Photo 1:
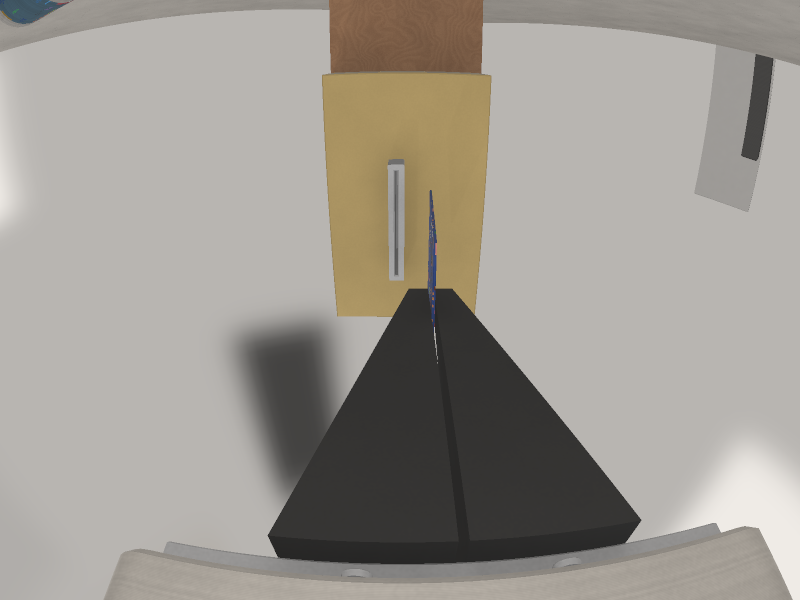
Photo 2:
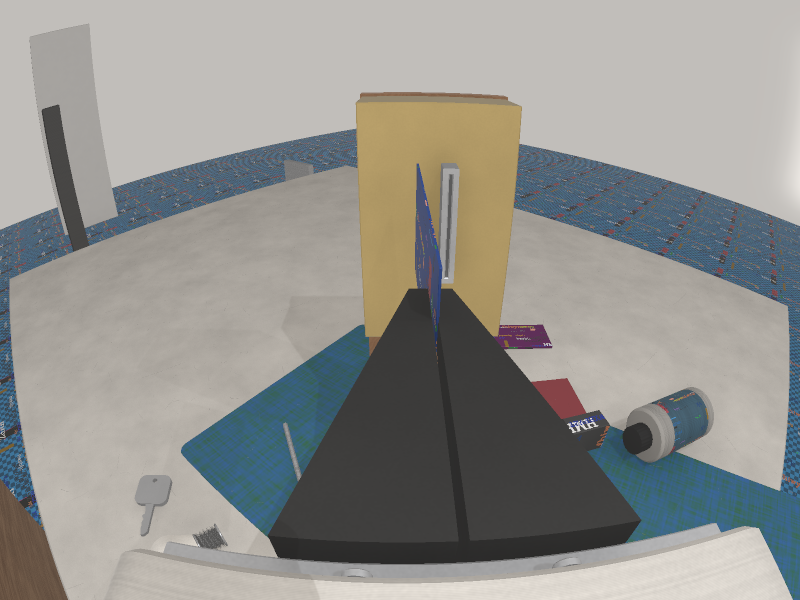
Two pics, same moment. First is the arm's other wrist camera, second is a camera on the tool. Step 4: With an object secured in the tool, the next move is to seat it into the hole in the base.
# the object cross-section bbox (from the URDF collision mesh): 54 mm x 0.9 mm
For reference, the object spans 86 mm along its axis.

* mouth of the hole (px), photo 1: (396, 225)
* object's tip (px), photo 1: (429, 245)
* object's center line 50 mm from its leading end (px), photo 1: (431, 284)
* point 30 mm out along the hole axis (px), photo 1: (395, 250)
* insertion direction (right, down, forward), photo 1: [0.00, -0.51, 0.86]
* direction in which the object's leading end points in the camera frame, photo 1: [0.04, -0.41, 0.91]
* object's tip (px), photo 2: (416, 217)
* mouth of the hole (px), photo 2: (448, 228)
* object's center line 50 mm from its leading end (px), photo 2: (426, 276)
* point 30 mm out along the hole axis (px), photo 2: (455, 254)
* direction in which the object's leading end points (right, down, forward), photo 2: [-0.04, -0.60, 0.80]
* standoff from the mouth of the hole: 5.6 mm
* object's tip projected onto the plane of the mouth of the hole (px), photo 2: (416, 213)
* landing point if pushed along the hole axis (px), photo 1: (428, 240)
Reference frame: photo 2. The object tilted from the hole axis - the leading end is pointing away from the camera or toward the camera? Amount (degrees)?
toward, 6.7°
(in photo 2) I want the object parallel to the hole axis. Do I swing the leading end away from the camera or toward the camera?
away
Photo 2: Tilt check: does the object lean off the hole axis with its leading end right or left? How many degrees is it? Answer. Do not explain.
left, 1.3°
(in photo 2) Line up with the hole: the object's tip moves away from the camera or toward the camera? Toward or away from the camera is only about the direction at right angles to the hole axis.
away
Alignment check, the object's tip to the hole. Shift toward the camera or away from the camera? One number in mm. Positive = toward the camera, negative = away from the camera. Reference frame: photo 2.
-10.8
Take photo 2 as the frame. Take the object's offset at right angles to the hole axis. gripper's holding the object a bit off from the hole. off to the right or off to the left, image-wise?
to the left
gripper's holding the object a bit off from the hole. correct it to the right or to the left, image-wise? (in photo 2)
to the right
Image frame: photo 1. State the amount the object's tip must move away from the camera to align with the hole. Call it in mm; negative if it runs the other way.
-8.9
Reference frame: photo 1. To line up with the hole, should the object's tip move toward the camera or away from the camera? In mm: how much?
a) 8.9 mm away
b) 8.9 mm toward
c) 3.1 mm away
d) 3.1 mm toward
b
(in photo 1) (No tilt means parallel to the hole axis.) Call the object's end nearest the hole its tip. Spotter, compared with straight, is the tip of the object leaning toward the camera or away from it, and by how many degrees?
Away from the camera, 6.5°
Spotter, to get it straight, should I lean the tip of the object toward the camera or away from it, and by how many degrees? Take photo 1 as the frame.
Toward the camera, 6.5°
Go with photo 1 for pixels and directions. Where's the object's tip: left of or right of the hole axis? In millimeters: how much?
right, 15.5 mm
